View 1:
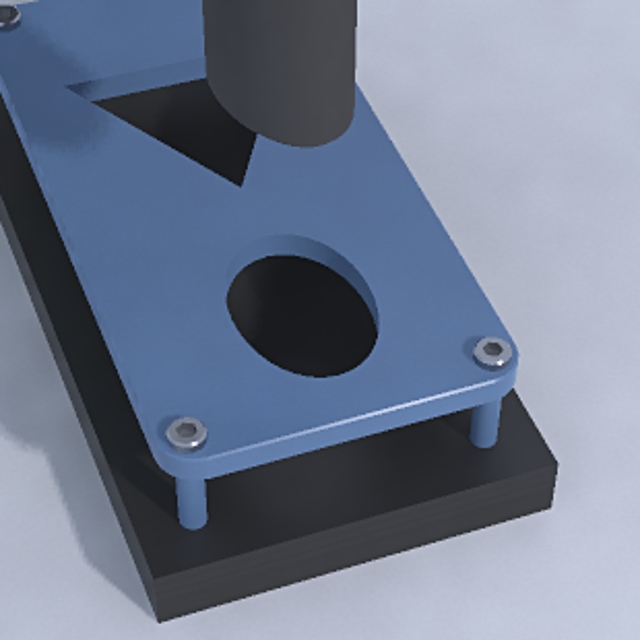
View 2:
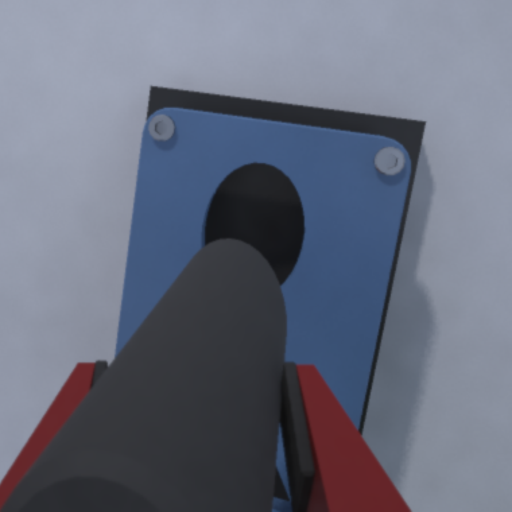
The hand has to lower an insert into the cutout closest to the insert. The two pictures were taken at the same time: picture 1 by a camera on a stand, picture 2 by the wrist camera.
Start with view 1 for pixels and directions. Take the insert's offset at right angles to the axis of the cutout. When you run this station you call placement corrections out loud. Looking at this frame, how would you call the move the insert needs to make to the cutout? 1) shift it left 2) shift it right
2
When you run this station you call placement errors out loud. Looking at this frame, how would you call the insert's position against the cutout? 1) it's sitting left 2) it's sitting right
1
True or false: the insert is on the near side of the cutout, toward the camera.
False
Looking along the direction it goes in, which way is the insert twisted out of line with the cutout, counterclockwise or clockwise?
It's twisted 8° counterclockwise out of line.
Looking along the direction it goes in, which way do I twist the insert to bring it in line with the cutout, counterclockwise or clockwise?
Twist it 8° clockwise.
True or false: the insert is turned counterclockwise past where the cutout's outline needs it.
True
